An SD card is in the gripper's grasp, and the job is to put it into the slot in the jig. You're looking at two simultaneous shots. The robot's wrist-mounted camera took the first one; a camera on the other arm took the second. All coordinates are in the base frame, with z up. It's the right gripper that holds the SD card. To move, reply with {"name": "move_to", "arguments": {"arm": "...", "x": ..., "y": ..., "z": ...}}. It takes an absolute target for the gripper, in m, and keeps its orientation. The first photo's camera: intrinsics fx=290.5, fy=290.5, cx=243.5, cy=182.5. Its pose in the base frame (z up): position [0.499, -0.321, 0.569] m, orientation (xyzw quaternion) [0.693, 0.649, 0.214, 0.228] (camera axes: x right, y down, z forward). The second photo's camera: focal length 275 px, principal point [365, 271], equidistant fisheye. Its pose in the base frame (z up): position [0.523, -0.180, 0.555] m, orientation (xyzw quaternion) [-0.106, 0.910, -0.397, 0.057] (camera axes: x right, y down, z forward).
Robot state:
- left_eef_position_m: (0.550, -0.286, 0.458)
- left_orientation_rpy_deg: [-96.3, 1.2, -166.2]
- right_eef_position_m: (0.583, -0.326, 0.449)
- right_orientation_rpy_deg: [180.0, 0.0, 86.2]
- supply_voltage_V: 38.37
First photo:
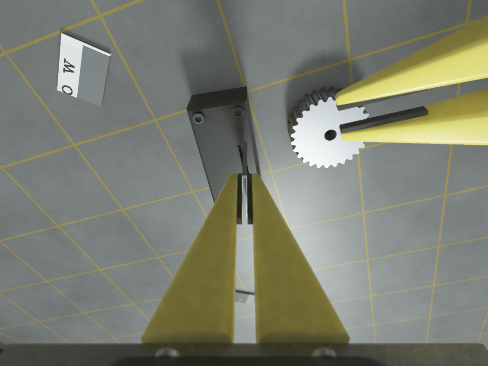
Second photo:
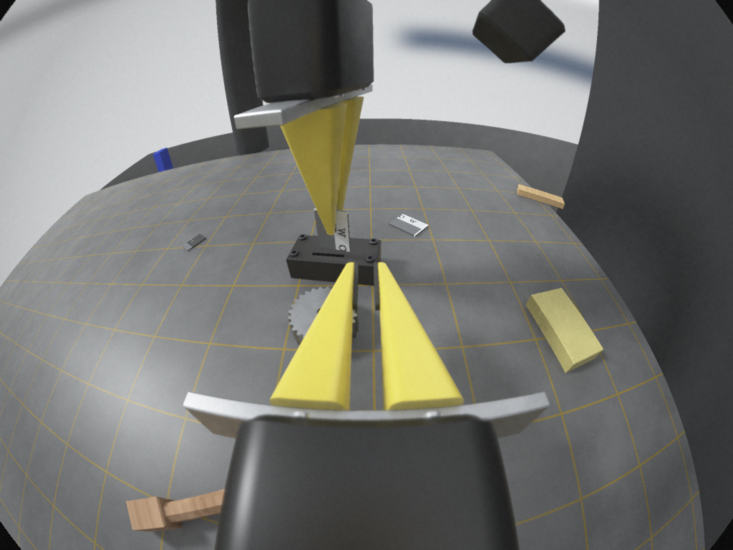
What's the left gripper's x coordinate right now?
0.550 m
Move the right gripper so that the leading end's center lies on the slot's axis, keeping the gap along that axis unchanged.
{"name": "move_to", "arguments": {"arm": "right", "x": 0.589, "y": -0.327, "z": 0.449}}
